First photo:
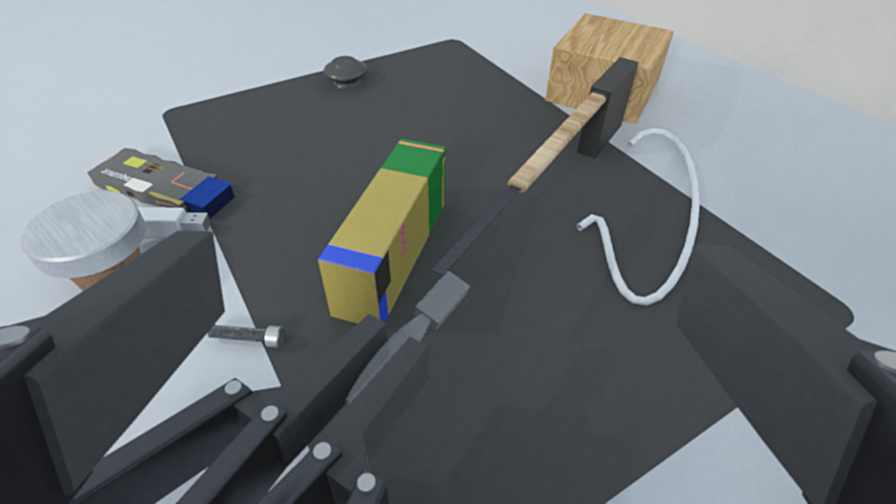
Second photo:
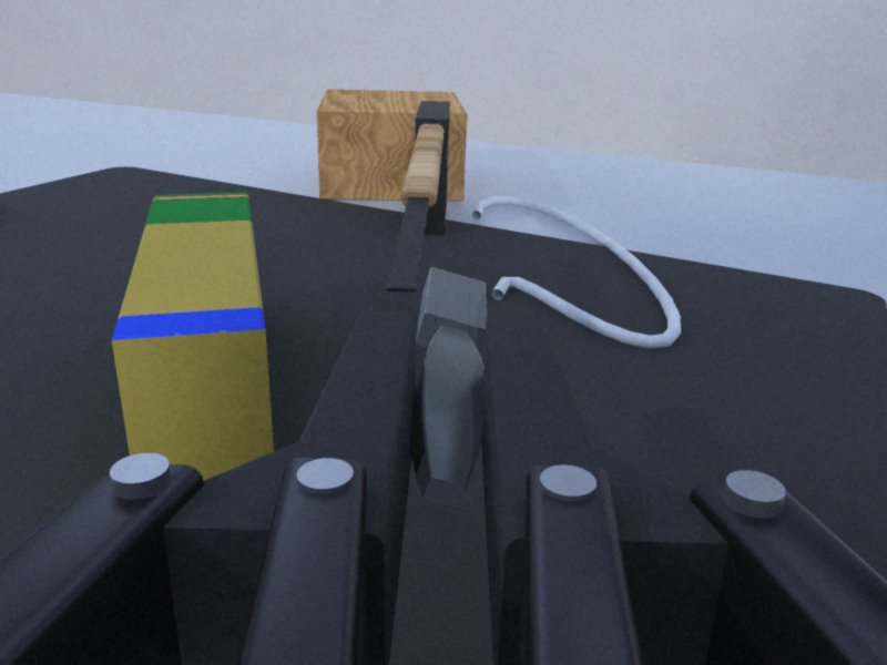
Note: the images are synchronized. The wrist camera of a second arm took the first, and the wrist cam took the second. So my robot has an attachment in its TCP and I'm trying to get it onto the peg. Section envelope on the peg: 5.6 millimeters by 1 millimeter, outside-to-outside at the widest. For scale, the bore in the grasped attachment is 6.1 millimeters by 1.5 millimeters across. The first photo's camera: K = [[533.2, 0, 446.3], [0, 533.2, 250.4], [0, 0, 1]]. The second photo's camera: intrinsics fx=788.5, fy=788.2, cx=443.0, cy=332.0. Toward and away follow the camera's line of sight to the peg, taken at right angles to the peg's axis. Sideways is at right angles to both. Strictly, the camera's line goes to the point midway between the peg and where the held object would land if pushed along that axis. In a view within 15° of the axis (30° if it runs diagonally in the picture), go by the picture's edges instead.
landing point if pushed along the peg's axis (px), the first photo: [458, 281]
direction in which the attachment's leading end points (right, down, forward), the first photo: [0.56, -0.59, 0.58]
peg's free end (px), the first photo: [437, 272]
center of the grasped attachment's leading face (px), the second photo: [453, 288]
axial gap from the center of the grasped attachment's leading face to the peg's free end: 0.2 mm
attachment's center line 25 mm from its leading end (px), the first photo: [419, 326]
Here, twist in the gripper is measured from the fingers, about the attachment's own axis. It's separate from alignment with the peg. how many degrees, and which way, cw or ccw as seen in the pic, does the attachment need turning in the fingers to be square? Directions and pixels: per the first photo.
15° ccw
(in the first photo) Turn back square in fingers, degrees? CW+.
-15°
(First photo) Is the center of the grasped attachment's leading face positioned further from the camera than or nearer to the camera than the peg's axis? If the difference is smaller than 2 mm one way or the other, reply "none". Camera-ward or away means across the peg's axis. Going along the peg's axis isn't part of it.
nearer
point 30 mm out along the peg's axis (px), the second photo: [387, 362]
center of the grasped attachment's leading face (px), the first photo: [457, 282]
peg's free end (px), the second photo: [401, 289]
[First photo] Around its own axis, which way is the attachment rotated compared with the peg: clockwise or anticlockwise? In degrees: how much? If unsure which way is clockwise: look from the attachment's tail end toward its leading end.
clockwise, 15°
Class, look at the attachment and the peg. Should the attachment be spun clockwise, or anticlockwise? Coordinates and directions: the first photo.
anticlockwise
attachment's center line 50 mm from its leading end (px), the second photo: [447, 435]
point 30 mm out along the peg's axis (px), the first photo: [390, 323]
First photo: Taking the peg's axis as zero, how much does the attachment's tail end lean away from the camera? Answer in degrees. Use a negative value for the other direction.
+1
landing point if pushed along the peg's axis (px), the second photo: [453, 287]
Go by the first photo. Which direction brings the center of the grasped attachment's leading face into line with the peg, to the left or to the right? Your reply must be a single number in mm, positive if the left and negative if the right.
+8.3
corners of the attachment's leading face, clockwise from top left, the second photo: [430, 265], [485, 281], [476, 309], [422, 294]
